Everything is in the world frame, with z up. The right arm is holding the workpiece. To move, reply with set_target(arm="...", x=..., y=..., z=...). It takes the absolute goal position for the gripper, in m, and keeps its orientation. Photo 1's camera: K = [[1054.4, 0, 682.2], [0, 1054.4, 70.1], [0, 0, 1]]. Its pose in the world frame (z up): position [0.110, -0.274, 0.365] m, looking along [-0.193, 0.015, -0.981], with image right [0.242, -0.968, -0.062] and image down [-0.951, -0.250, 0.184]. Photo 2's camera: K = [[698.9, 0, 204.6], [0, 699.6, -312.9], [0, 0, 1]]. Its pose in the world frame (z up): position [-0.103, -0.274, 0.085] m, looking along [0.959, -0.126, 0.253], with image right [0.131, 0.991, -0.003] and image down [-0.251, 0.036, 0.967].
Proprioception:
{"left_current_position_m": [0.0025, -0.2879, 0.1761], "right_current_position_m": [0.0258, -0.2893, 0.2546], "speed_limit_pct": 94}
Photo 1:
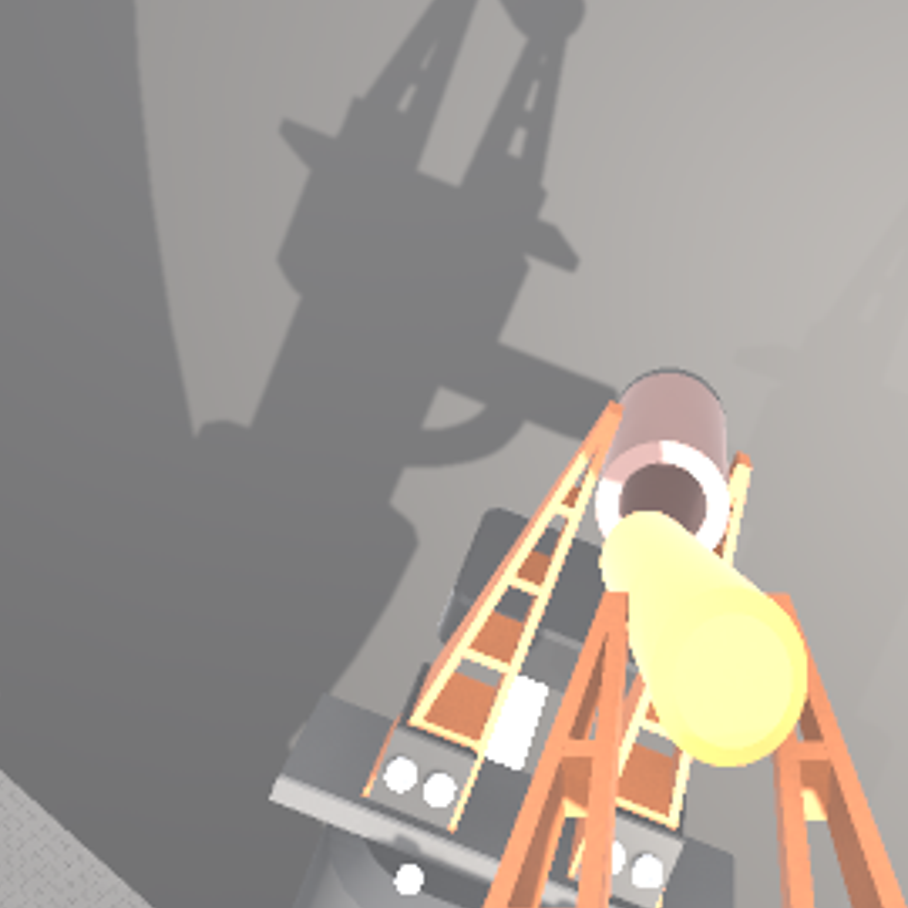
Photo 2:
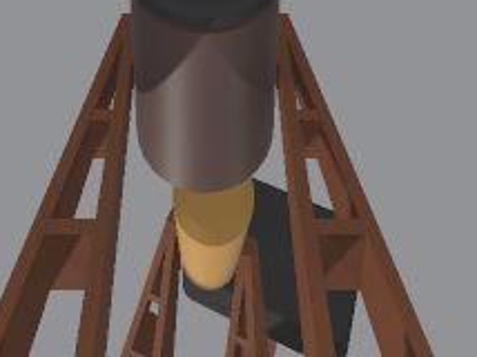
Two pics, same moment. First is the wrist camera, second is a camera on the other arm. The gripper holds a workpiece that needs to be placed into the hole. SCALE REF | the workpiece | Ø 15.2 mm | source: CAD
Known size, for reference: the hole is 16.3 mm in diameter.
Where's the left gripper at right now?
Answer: [0.0025, -0.2879, 0.1761]

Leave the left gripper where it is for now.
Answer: set_target(arm="left", x=0.0025, y=-0.2879, z=0.1761)

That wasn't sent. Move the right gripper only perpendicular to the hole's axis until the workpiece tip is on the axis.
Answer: set_target(arm="right", x=0.0277, y=-0.2911, z=0.2543)
